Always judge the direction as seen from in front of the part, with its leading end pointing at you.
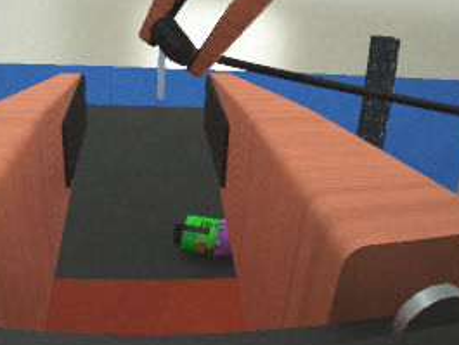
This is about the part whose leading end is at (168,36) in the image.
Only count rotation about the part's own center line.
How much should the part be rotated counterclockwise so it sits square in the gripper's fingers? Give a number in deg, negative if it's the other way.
18
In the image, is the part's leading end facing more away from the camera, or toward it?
Toward
